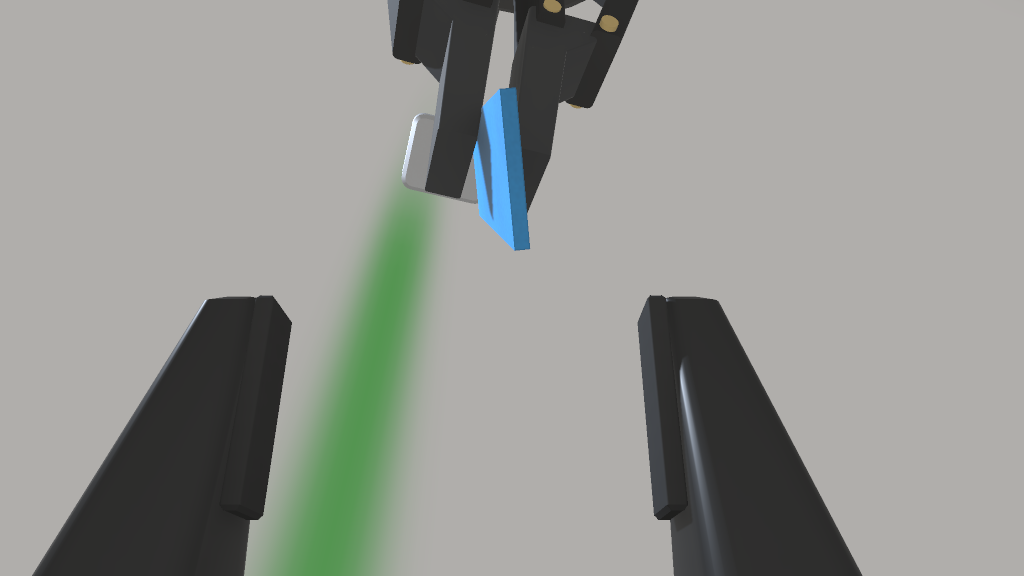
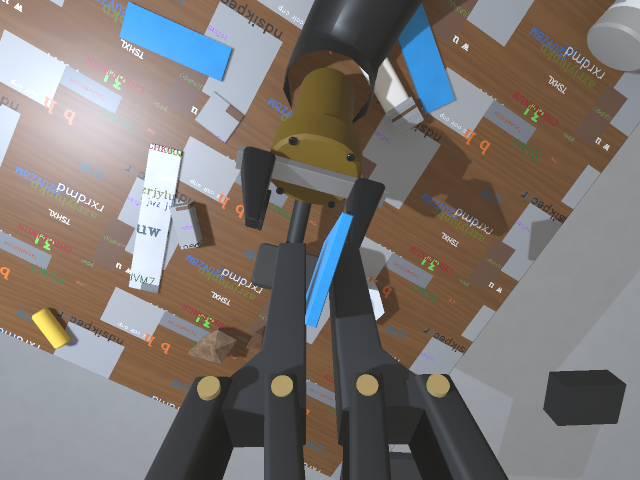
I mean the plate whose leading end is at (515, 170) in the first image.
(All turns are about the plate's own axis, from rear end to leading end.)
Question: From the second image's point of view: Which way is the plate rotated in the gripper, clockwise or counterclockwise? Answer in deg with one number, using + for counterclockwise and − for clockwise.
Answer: -18.7

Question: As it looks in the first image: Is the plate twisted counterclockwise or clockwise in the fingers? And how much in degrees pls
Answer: 18.7° counterclockwise

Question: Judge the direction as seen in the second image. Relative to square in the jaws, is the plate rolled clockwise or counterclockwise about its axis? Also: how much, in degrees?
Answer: 18.7° clockwise
